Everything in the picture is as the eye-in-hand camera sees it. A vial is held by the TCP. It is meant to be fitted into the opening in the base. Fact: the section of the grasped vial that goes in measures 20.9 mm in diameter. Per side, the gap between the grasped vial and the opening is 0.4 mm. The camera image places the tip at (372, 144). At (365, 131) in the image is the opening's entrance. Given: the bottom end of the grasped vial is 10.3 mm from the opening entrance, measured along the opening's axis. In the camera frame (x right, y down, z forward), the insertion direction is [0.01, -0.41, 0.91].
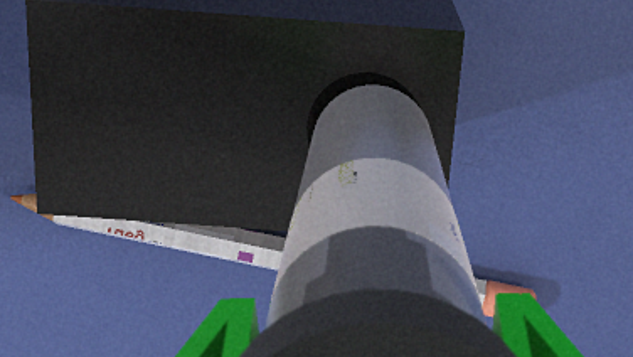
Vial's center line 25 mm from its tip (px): (372, 176)
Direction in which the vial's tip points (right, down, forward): [0.01, -0.33, 0.94]
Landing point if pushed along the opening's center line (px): (372, 128)
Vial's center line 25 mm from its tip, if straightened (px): (372, 189)
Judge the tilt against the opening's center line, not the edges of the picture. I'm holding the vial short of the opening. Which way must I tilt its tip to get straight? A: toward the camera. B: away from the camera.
A
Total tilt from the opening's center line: 5°
